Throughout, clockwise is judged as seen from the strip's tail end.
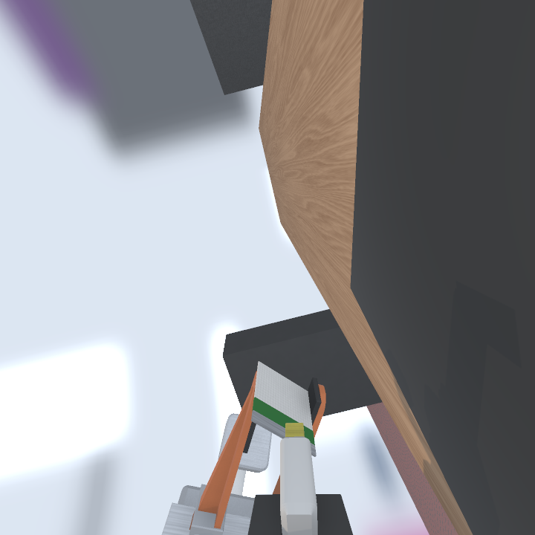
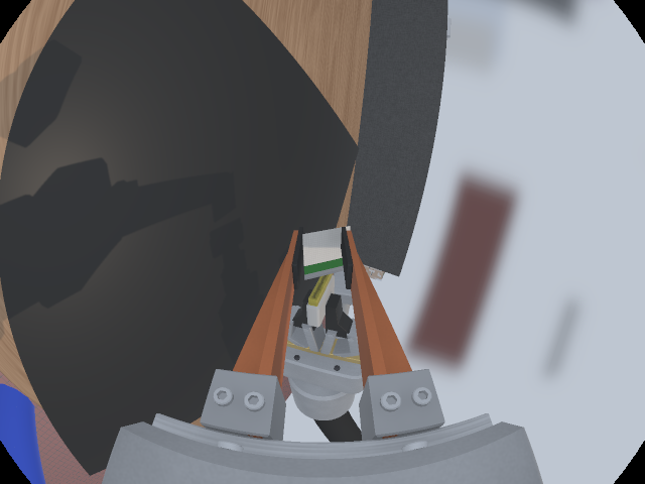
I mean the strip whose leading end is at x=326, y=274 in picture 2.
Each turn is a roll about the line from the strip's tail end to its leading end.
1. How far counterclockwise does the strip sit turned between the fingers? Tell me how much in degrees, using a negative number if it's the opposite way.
22

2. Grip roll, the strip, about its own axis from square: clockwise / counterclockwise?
Counterclockwise
